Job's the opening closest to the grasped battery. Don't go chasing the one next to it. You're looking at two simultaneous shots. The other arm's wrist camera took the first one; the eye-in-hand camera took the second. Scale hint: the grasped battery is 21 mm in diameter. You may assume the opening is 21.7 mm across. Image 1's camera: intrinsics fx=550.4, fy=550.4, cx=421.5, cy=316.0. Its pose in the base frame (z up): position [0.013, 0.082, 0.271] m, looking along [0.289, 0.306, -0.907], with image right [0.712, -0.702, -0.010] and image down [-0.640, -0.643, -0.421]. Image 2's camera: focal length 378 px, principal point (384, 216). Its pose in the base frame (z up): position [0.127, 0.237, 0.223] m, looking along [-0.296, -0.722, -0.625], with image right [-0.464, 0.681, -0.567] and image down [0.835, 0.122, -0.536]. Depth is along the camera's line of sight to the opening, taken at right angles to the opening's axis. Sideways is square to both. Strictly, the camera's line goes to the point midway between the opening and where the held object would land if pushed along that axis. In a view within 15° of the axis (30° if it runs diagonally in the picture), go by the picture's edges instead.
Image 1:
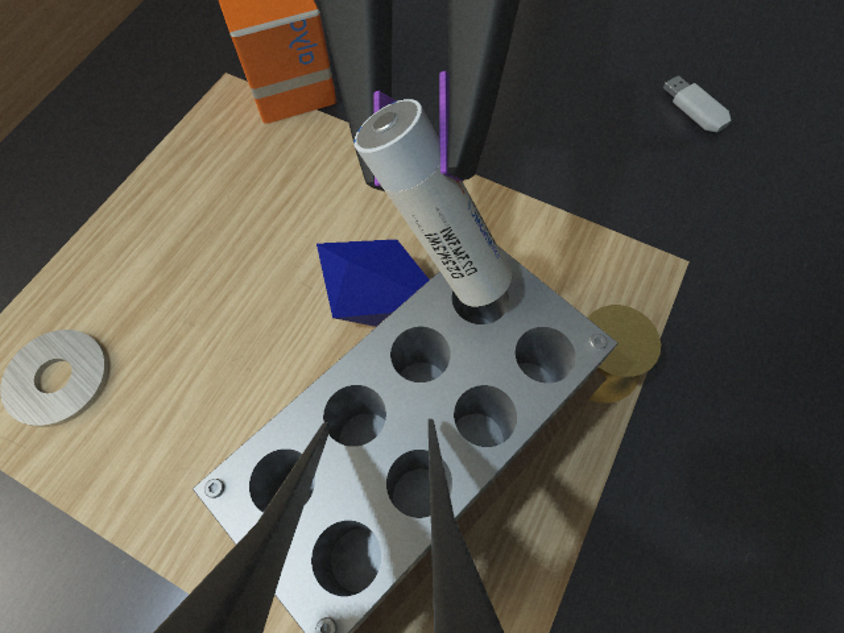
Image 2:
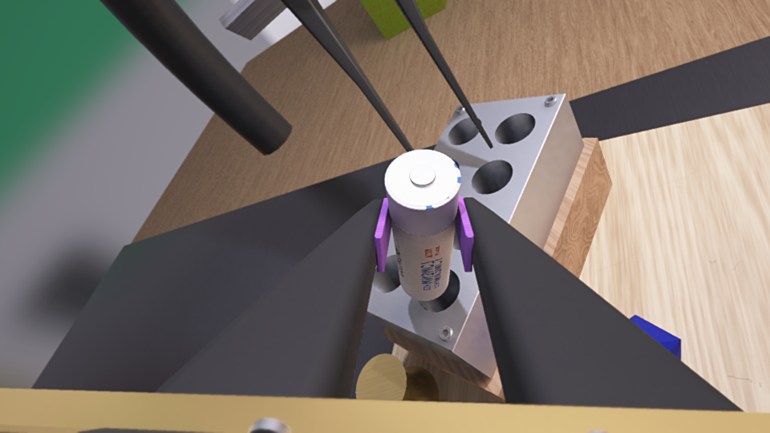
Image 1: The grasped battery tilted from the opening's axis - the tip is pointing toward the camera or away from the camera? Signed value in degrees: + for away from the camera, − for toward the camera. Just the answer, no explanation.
-9
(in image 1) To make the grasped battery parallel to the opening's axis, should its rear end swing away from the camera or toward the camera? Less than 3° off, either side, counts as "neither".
Toward
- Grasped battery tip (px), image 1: (484, 283)
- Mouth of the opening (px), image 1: (480, 298)
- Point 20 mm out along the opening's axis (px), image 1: (485, 272)
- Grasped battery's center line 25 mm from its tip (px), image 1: (455, 236)
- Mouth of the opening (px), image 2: (438, 289)
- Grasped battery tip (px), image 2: (424, 277)
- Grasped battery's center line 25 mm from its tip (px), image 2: (423, 251)
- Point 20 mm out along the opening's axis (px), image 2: (415, 269)
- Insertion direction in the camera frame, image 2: [0.57, 0.54, 0.63]
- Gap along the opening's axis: 12.2 mm
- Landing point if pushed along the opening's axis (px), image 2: (437, 289)
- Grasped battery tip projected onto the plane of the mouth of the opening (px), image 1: (481, 298)
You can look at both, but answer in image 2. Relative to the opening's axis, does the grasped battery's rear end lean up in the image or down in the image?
Up
